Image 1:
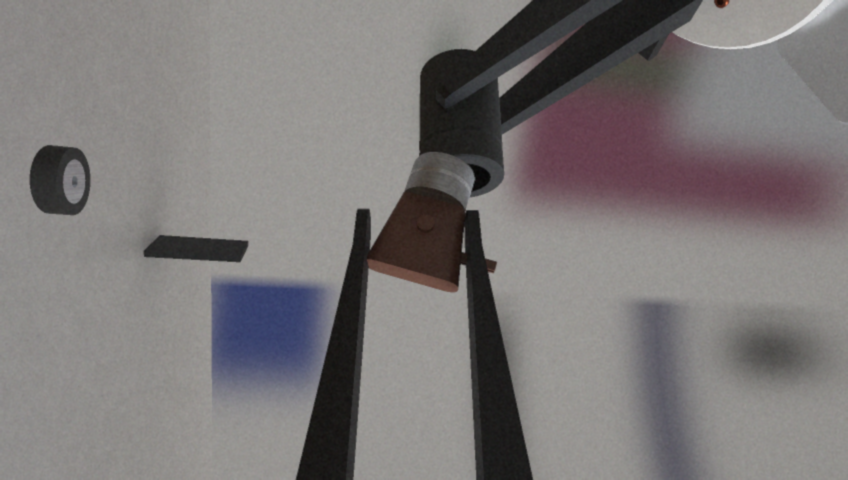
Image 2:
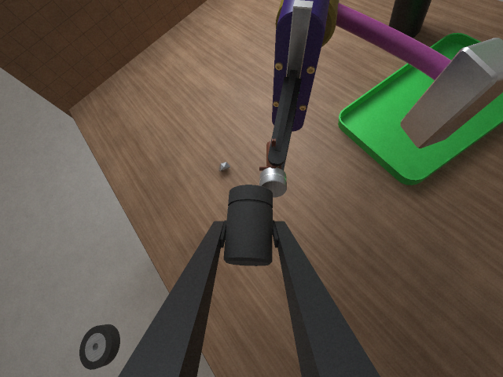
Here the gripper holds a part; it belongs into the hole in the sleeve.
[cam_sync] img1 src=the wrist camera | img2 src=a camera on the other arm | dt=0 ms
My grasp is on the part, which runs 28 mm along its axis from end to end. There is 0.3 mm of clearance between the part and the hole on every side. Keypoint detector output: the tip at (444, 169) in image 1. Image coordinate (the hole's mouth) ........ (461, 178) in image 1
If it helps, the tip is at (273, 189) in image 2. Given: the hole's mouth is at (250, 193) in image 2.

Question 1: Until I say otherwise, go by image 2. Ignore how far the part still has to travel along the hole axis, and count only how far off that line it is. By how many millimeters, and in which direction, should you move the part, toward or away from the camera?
5.0 mm toward the camera
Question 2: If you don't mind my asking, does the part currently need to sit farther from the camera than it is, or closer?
closer
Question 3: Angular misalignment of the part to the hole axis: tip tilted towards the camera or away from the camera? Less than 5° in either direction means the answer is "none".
Towards
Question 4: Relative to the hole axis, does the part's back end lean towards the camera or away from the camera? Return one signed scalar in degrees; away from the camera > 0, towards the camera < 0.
16
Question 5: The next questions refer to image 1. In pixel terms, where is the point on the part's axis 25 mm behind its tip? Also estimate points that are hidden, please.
(414, 263)
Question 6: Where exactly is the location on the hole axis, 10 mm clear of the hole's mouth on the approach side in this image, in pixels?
(462, 212)
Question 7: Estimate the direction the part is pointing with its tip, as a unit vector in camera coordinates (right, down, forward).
[0.28, -0.88, 0.37]
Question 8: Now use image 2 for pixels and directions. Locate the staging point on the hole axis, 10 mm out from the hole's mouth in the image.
(251, 175)
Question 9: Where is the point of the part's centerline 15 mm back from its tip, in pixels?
(272, 169)
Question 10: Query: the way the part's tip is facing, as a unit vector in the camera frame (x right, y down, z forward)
[-0.05, 0.77, -0.64]
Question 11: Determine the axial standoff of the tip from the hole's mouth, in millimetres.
4.4 mm
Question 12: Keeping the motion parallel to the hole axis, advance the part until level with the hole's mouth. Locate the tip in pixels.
(273, 197)
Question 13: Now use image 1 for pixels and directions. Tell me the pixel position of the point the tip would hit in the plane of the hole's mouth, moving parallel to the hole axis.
(444, 154)
